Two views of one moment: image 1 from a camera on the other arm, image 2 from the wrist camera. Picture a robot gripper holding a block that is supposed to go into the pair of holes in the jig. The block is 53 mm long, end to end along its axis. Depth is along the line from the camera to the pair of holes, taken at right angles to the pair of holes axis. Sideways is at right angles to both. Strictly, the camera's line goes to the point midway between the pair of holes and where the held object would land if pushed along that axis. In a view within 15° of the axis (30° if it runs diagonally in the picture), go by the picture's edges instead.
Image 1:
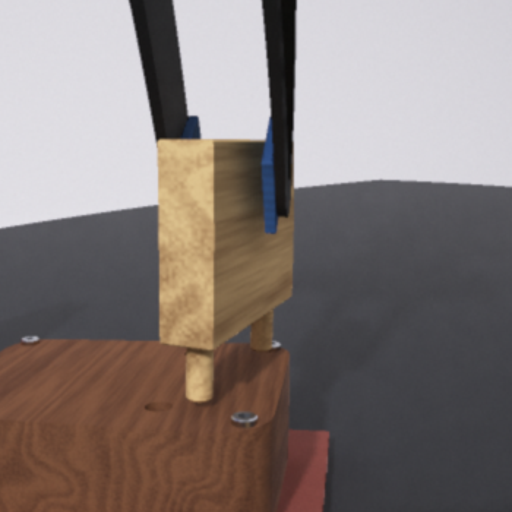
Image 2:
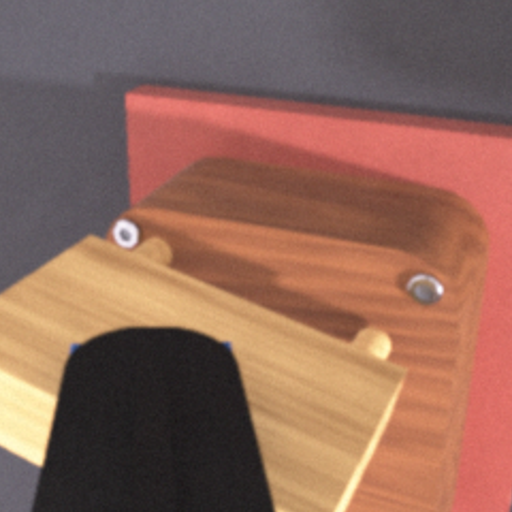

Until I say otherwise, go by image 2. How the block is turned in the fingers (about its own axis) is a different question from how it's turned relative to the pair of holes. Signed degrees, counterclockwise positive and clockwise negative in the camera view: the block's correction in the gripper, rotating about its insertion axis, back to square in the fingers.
12°
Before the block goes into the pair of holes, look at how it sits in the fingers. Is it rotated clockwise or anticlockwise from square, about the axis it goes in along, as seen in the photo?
It's rotated clockwise from square.
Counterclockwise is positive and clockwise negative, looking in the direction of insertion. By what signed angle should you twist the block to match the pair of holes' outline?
+12°
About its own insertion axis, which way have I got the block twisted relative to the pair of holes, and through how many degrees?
Clockwise, through 12 degrees.
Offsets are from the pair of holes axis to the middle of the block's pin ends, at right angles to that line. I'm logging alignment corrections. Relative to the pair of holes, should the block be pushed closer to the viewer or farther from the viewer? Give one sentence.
It should be pushed farther from the viewer.
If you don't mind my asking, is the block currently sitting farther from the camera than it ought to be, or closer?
closer
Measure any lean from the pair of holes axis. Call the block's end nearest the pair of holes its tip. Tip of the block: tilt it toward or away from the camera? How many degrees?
Toward, 2°
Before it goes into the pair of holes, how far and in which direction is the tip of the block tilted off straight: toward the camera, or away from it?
2° away from the camera
